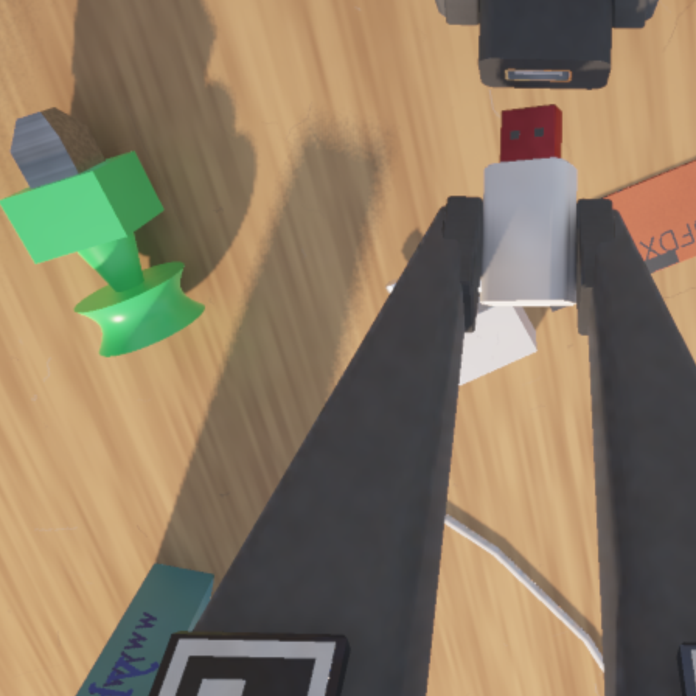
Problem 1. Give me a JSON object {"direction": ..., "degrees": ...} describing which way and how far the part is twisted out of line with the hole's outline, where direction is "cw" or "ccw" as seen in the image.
{"direction": "ccw", "degrees": 22}

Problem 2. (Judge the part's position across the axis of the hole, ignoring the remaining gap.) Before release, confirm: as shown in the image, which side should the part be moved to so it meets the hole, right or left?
Right

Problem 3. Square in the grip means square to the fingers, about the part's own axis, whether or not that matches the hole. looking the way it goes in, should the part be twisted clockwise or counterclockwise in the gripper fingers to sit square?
clockwise

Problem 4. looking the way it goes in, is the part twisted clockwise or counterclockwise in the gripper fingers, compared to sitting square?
counterclockwise

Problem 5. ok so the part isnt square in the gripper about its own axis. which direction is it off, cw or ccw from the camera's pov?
ccw

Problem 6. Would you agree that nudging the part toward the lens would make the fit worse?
No

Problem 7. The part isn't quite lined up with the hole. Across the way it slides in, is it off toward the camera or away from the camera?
away

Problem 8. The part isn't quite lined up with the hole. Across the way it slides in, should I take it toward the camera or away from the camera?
toward
